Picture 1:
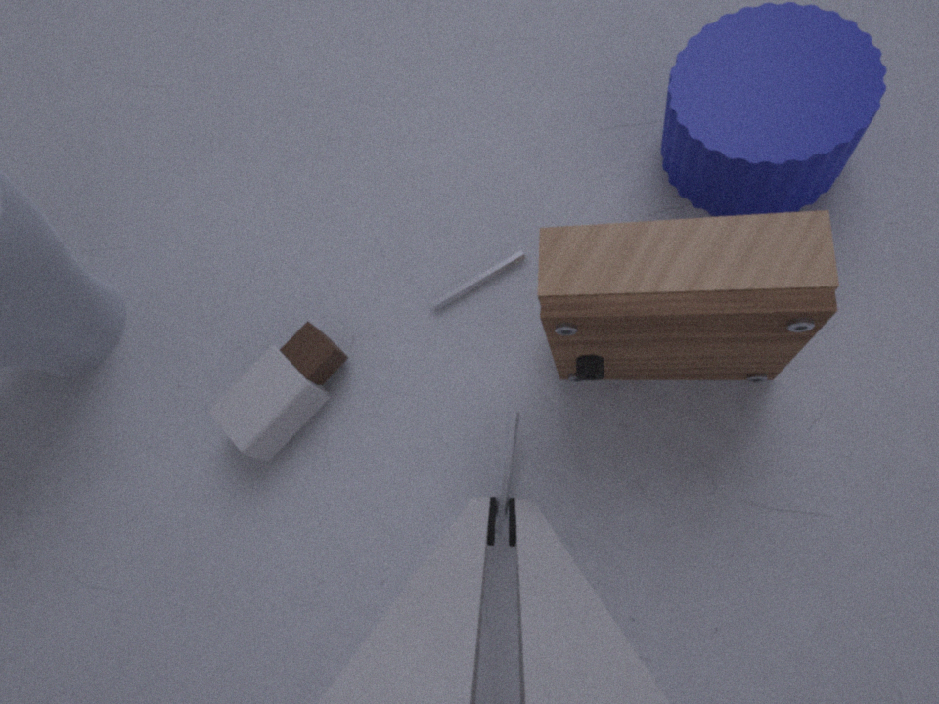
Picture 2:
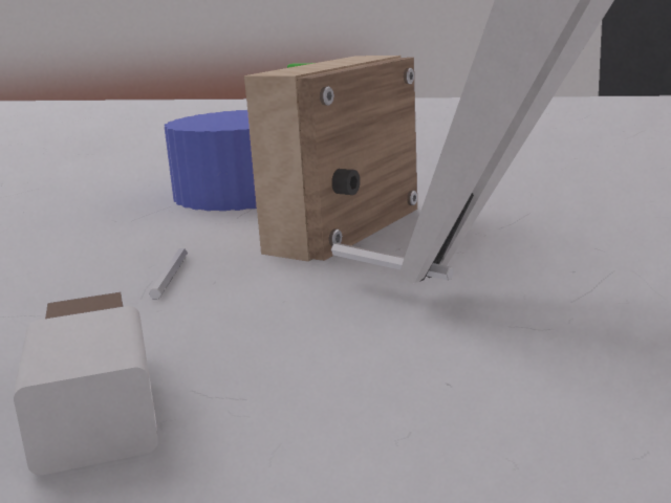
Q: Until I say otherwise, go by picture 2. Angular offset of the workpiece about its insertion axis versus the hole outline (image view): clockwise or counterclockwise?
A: clockwise
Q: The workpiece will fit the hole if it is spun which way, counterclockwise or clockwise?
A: counterclockwise
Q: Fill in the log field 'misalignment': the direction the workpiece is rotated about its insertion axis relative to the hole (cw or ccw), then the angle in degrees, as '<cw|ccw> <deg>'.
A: cw 10
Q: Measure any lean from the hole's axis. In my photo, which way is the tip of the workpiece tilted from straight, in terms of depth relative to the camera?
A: Away from the camera
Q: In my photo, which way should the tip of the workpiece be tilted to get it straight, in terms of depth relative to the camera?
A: Toward the camera
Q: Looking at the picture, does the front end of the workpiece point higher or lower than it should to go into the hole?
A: higher
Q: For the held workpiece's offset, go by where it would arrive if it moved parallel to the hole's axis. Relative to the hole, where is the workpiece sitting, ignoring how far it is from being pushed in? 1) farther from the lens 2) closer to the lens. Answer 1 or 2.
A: 2
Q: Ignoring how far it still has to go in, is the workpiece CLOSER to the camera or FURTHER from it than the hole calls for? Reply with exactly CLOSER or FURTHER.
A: CLOSER
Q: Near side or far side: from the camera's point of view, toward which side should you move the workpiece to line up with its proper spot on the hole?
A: Far side
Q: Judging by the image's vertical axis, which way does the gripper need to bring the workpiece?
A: Up
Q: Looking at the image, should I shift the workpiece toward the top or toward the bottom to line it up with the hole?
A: Shift it toward the top of the image.
